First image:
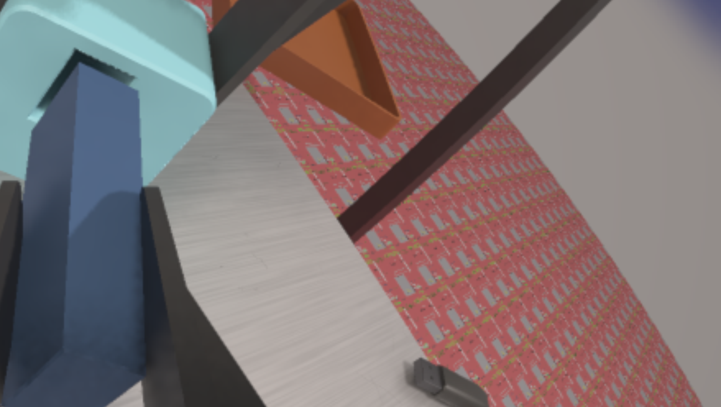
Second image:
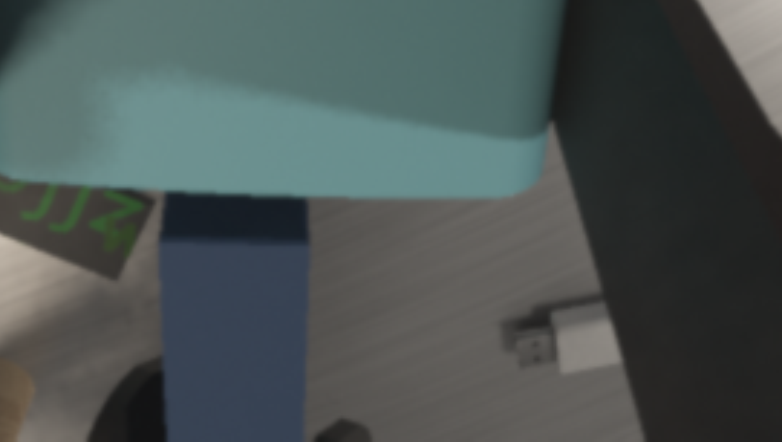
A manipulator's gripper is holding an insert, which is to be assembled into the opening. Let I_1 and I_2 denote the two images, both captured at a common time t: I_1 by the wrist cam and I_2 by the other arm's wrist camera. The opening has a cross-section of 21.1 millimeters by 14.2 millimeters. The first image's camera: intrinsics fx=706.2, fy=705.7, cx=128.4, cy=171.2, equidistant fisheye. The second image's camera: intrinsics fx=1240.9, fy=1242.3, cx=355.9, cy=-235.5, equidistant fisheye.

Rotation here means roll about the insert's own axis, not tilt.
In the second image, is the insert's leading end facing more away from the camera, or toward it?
toward
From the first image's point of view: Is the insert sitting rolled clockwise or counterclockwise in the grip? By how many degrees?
28° clockwise
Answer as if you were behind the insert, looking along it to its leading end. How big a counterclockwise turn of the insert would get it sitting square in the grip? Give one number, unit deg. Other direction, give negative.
28
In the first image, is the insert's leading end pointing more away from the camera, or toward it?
away
